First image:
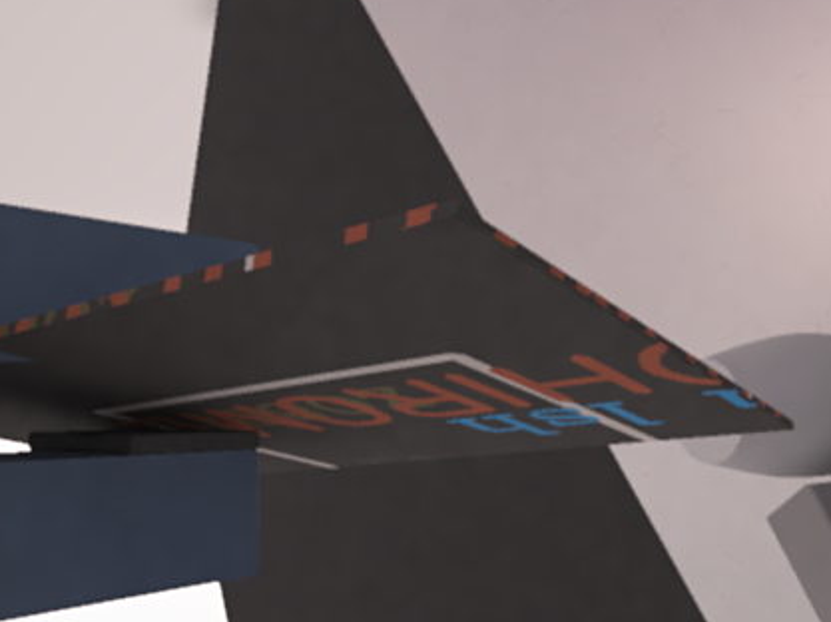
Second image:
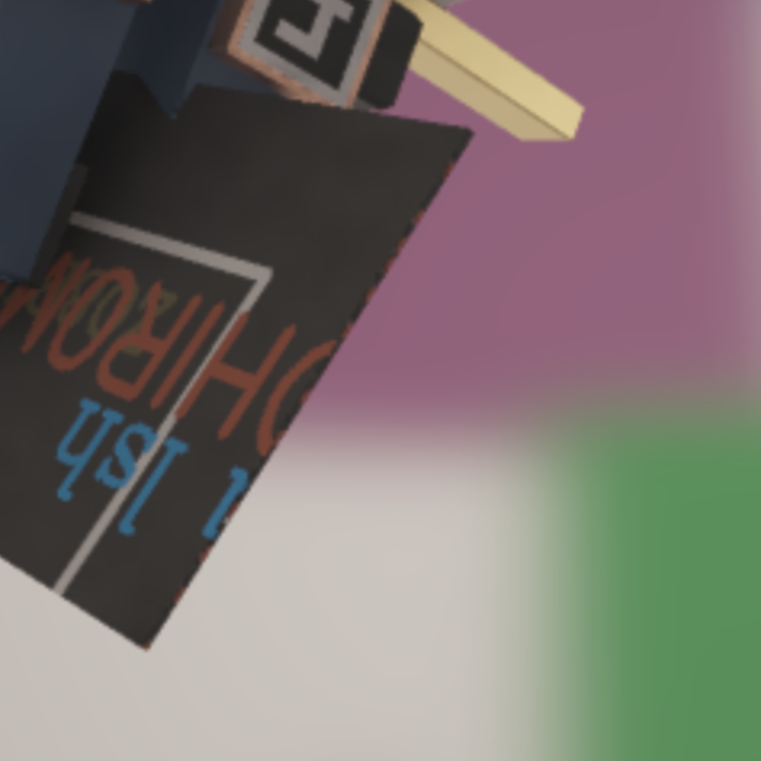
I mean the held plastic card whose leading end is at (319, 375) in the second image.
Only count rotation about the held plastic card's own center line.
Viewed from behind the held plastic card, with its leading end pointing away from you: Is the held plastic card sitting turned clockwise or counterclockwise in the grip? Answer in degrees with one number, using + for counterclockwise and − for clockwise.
13
